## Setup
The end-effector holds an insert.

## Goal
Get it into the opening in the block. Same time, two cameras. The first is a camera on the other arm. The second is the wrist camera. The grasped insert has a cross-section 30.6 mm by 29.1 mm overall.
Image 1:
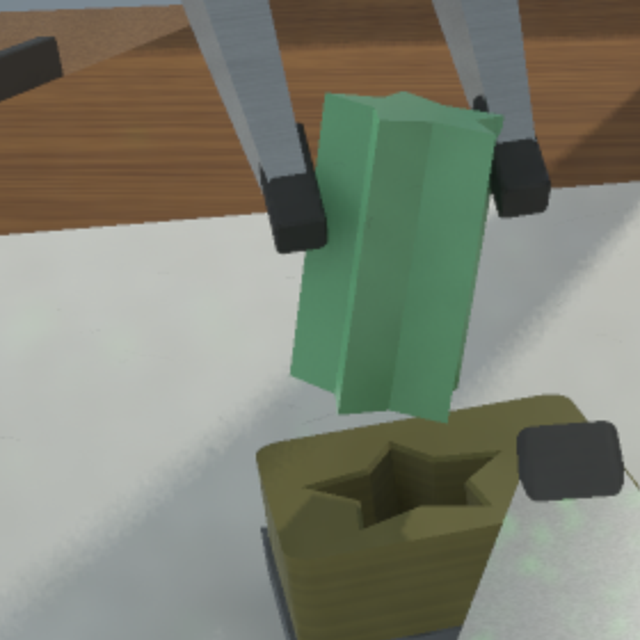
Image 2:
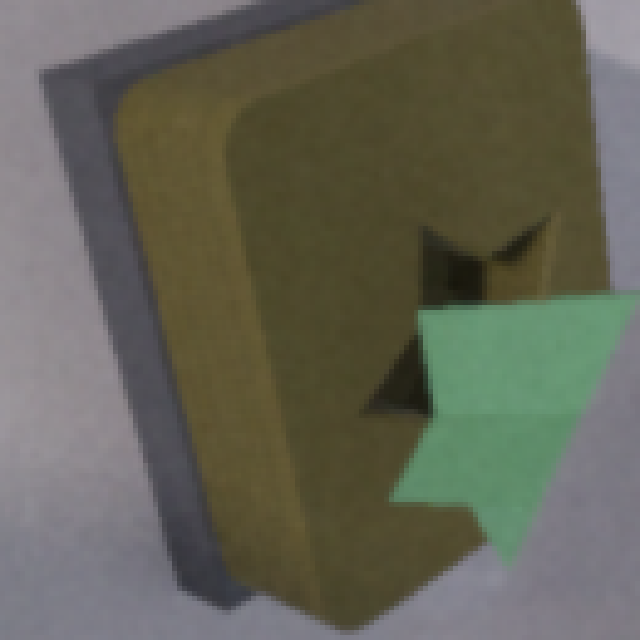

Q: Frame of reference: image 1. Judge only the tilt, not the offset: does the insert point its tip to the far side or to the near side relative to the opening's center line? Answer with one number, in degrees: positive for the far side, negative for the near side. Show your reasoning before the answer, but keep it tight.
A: If it were straight, the insert would be seen about 69° from end-on
It's seen about 71° from end-on
Its rear end leans 71 - 69 = 2° to the far side, so its tip points to the near side
=> -2

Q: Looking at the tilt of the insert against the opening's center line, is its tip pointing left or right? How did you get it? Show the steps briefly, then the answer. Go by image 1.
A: Tip at [379, 392]
30 mm back along its center line: [404, 225]
If it were straight, that would be at [357, 225]
The difference has a component of 46.8 px right
At about 5.97 px/mm, that's 46.8 / 5.97 = 7.8 mm
Its rear end leans asin(7.8 / 30) = 15° that way, so its tip points left
=> left

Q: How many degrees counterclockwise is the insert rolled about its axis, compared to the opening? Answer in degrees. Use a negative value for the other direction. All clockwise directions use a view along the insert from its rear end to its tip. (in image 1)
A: 0

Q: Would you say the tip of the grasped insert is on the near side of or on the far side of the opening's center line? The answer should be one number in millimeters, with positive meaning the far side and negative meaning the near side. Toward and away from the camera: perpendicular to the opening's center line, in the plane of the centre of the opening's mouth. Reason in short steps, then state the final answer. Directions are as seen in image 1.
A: Image 1: tip at [379, 392], opening at [408, 481]
Image 2: tip at [500, 429], opening at [482, 346]
Let g be the gap along the axis, d the offset away from image 1's camera, and s the offset to the right in image 1
s ≈ -3.1 mm
In image 1 it looks 16.2 mm out along the axis: 0.91 g + 0.41 d = 16.2
In image 2 it looks 4.2 mm out along the axis: 0.75 g - 0.59 d - 0.31 s = 4.2
Solving: g = 12.9 mm, d = 10.9 mm
=> 10.9

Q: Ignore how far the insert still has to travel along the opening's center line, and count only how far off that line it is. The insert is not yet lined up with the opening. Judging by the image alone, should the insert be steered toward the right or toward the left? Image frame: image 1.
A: Toward the right

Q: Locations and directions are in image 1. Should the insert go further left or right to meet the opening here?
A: right

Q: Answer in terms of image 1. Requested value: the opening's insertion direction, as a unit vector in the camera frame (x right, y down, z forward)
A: [0.10, 0.89, 0.45]

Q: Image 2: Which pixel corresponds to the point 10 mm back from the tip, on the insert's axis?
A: [568, 429]

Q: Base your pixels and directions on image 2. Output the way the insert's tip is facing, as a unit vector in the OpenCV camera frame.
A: [-0.73, 0.01, 0.68]

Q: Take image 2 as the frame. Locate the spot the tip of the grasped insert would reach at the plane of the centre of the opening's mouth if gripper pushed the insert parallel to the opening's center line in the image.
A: [414, 399]

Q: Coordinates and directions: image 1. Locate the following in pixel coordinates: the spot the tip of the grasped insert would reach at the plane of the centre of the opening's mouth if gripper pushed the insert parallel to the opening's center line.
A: [388, 459]
